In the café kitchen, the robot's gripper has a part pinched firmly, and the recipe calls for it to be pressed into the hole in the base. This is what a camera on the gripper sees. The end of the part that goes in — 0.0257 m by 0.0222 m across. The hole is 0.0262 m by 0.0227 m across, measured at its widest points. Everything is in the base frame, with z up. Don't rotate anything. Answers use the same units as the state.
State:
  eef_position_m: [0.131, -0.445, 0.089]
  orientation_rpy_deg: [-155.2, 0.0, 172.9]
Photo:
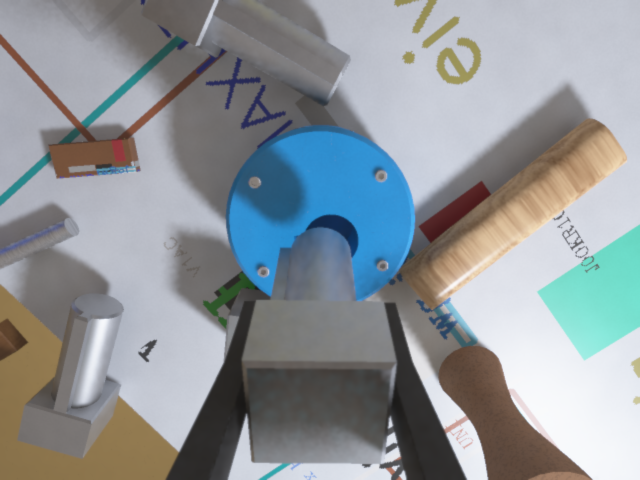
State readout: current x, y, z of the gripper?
[0.131, -0.445, 0.089]
